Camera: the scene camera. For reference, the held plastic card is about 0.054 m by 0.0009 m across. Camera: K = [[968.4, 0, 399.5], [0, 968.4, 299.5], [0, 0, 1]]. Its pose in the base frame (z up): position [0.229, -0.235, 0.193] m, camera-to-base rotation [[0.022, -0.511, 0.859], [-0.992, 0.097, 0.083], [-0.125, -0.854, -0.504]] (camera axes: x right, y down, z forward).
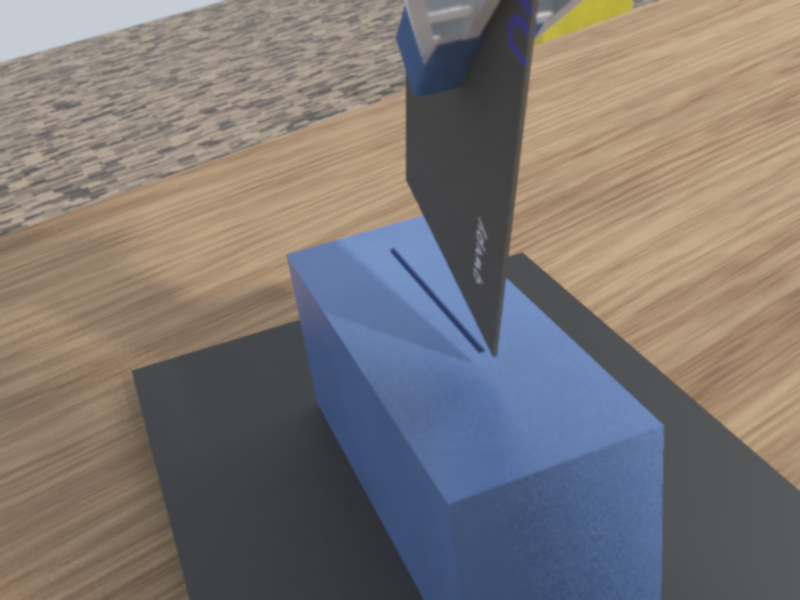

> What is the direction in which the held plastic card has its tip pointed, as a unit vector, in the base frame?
[0.32, 0.12, -0.94]
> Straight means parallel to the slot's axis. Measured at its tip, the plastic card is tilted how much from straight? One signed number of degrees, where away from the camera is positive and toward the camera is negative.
+19°
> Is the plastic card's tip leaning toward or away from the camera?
It's leaning away from the camera.
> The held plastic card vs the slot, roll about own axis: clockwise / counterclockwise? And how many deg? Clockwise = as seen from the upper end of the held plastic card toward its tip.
clockwise, 4°
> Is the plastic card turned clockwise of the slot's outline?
Yes.
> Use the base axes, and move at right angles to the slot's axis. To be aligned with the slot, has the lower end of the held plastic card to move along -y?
no
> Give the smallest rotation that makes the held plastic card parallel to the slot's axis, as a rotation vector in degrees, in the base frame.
[-7, 19, 0]
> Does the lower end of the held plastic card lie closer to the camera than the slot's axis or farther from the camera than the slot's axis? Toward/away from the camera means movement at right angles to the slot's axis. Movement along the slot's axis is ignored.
closer
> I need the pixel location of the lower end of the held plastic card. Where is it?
x=447, y=261
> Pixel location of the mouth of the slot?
x=431, y=294
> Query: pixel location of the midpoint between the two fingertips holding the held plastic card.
x=455, y=55
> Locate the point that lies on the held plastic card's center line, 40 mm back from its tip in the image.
x=454, y=110
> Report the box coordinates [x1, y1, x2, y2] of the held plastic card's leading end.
[407, 183, 494, 352]
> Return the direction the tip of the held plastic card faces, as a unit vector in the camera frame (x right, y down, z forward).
[0.00, 0.65, 0.76]
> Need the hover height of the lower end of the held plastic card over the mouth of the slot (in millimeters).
13 mm
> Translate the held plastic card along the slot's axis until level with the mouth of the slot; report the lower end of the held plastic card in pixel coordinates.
x=453, y=313
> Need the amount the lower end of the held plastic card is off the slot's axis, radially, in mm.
10 mm
